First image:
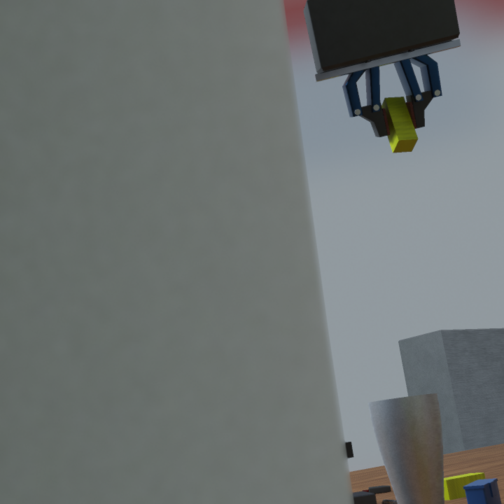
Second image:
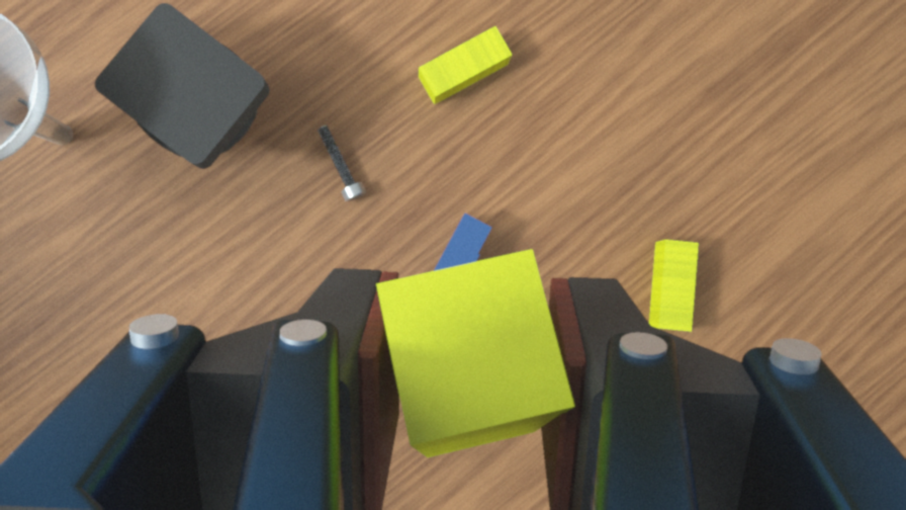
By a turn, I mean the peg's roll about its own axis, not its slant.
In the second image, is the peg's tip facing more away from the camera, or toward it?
away

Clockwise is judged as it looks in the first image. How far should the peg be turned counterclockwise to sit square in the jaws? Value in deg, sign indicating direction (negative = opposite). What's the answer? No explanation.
+15

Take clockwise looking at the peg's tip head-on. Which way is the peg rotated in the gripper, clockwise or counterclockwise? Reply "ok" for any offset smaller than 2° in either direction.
clockwise

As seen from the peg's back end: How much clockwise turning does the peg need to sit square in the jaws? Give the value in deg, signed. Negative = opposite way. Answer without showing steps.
+15

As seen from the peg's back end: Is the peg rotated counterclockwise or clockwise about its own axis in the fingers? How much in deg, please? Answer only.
counterclockwise, 15°
